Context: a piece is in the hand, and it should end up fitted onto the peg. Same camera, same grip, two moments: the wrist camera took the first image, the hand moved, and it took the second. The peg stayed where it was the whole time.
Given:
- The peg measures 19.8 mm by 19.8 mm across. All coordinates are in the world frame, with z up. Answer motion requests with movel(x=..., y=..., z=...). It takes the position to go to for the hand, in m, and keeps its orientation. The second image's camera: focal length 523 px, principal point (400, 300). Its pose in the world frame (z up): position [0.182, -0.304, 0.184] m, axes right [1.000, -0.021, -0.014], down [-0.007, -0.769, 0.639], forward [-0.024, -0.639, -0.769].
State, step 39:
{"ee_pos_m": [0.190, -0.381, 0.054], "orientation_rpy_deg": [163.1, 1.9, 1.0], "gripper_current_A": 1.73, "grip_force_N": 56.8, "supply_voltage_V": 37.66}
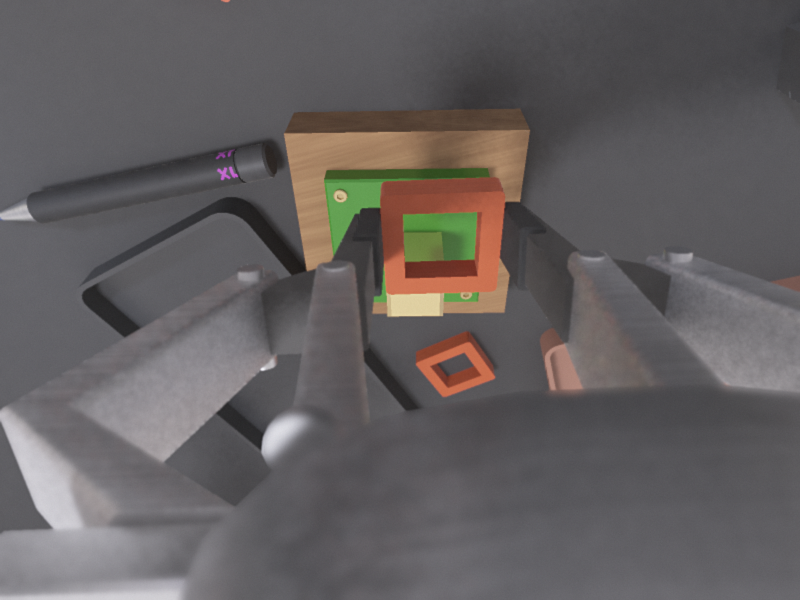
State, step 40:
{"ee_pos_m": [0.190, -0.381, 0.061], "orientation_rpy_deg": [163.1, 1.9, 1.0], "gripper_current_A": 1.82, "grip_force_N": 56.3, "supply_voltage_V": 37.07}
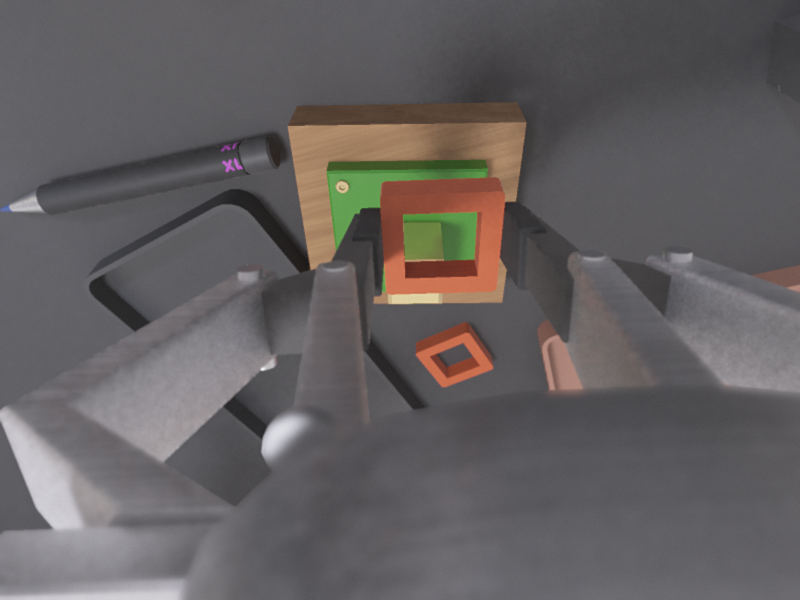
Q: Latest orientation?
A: [163.1, 1.9, 1.0]

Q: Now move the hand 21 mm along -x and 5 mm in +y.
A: movel(x=0.169, y=-0.376, z=0.061)

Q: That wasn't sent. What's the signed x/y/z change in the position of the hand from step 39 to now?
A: [0.000, 0.000, 0.007]
